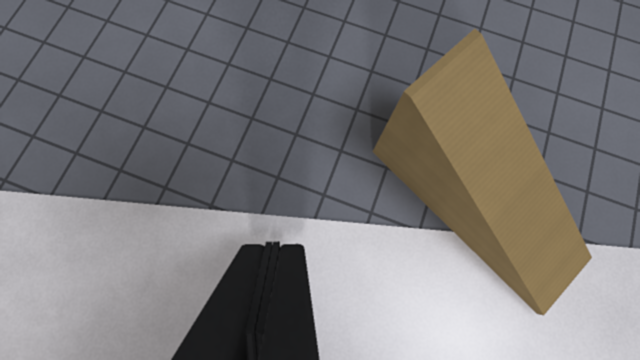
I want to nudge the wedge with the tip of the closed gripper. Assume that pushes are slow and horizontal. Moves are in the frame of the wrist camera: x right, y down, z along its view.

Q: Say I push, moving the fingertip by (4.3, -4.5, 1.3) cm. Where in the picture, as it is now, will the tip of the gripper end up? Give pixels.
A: (422, 102)

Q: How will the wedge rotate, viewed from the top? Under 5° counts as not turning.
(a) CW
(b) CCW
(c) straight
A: a

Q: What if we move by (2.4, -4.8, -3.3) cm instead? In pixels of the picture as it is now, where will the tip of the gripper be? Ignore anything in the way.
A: (387, 23)

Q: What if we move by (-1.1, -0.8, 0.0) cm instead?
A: (232, 231)

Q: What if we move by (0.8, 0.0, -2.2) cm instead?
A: (299, 287)
